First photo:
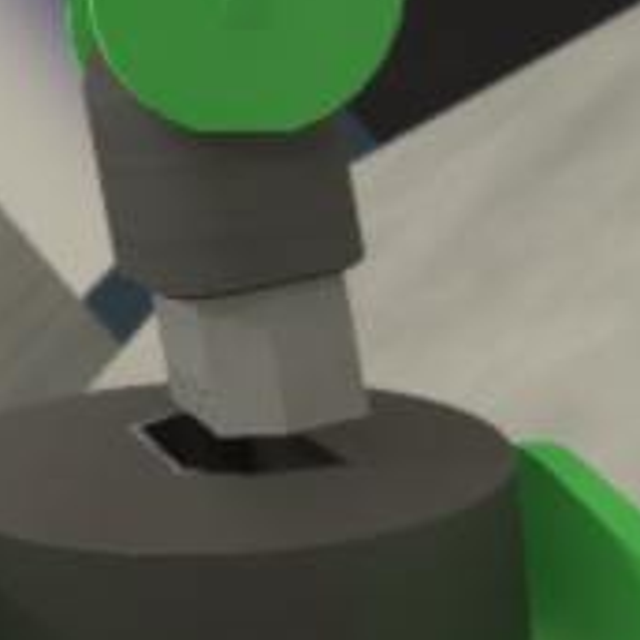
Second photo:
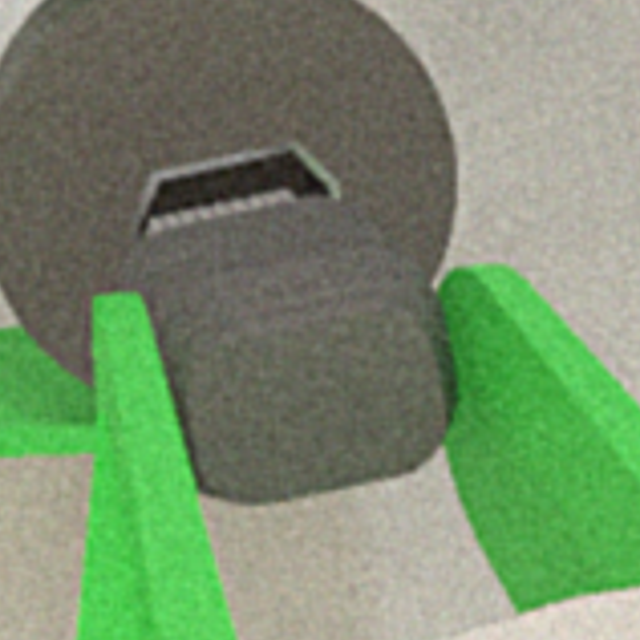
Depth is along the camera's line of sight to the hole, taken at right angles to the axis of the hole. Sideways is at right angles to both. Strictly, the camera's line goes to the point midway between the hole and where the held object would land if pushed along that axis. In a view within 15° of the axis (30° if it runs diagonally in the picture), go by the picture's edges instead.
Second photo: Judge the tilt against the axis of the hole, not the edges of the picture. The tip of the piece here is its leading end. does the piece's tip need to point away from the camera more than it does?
no
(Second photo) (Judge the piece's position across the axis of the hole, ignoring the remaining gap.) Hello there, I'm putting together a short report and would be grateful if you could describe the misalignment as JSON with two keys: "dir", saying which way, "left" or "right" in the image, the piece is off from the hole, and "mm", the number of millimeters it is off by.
{"dir": "left", "mm": 2.5}
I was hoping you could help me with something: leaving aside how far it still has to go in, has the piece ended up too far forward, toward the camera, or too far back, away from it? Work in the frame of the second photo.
back
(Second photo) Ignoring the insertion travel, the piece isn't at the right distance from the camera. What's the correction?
Bring it closer to the camera.
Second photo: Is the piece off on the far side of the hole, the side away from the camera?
Yes
